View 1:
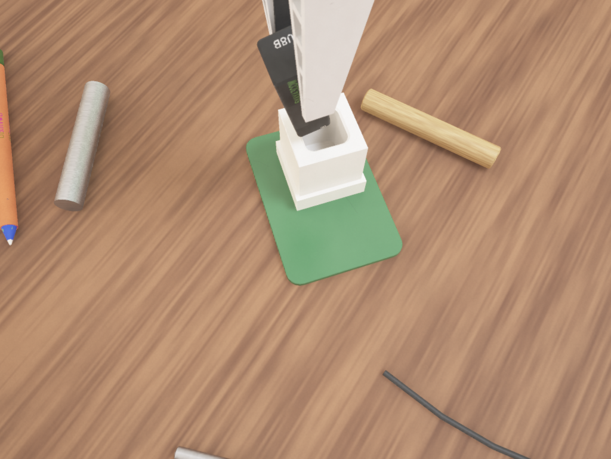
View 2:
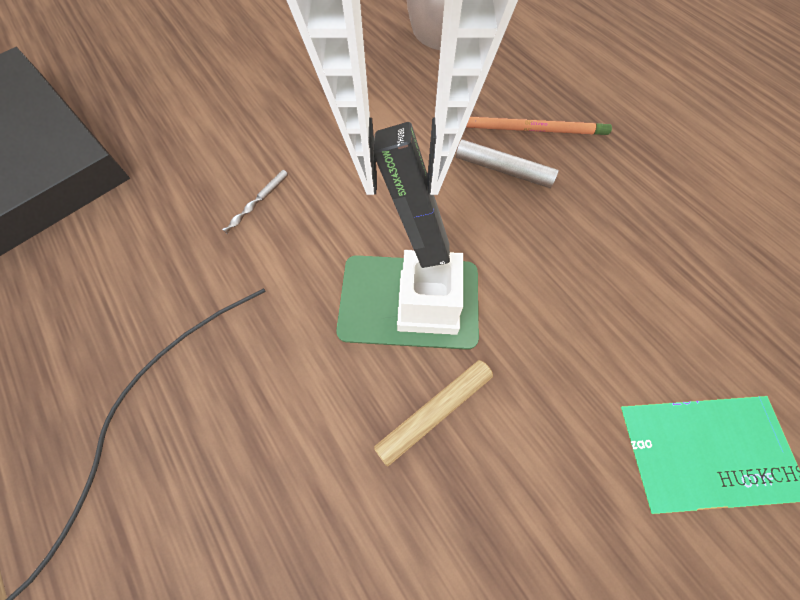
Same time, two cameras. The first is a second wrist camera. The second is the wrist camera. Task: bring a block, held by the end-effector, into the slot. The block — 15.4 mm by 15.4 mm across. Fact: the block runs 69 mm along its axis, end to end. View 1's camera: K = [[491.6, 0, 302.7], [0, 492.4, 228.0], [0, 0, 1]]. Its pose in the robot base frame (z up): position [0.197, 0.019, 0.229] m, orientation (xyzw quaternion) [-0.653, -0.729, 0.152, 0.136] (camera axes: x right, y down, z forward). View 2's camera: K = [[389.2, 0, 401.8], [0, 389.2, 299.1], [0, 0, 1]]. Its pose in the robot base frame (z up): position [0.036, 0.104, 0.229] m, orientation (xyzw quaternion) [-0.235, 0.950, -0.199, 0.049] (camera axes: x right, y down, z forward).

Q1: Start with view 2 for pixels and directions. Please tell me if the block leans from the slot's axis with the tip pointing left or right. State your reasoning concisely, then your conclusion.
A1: Tip at (435, 255)
50 mm back along its center line: (406, 176)
If it were straight, that would be at (445, 192)
The difference has a component of 41.6 px left
At about 2.44 px/mm, that's 41.6 / 2.44 = 17.0 mm
Its top leans asin(17.0 / 50) = 20° that way, so its tip points right
=> right
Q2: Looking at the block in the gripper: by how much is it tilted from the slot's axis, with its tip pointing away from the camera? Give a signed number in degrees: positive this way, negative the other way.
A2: -10
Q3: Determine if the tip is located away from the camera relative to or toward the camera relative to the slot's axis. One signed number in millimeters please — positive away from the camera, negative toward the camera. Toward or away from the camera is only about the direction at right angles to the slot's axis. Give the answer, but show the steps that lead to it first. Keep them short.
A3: View 2: tip at (435, 255), slot at (432, 277)
View 1: tip at (308, 115), slot at (322, 128)
Let g be the gap along the axis, d the offset away from view 2's camera, and s the offset to the right in view 2
s ≈ -0.4 mm
In view 2 it looks 11.3 mm out along the axis: 0.46 g + 0.89 d = 11.3
In view 1 it looks 5.1 mm out along the axis: 0.58 g - 0.22 d + 0.79 s = 5.1
Solving: g = 11.8 mm, d = 6.6 mm
=> 6.6
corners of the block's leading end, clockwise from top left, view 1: (287, 107), (317, 94), (329, 123), (299, 136)
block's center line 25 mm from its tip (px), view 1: (302, 98)
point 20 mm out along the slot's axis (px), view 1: (323, 100)
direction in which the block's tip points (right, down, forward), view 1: [0.09, 0.03, 0.99]
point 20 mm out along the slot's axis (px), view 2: (435, 258)
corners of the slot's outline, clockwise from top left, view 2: (415, 259), (451, 261), (451, 295), (413, 293)
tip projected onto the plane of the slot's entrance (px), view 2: (433, 266)
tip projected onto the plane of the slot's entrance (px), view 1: (308, 131)
